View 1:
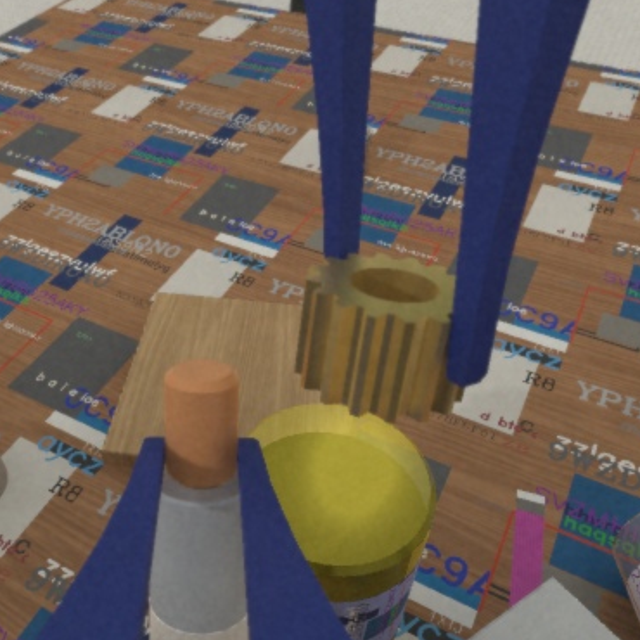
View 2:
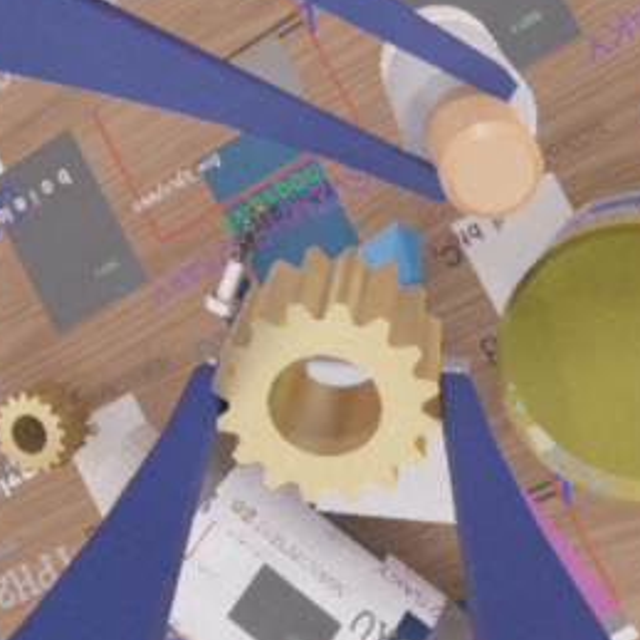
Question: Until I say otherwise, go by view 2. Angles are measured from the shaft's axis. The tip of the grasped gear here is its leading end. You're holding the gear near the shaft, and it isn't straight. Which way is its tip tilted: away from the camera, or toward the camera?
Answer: away
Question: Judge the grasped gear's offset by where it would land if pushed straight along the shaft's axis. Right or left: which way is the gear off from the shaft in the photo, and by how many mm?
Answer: Left, 25.5 mm
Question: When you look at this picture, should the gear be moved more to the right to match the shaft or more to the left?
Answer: right
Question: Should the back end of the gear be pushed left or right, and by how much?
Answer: Right, 7°
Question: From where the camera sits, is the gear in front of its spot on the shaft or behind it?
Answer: behind
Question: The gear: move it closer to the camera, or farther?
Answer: Closer
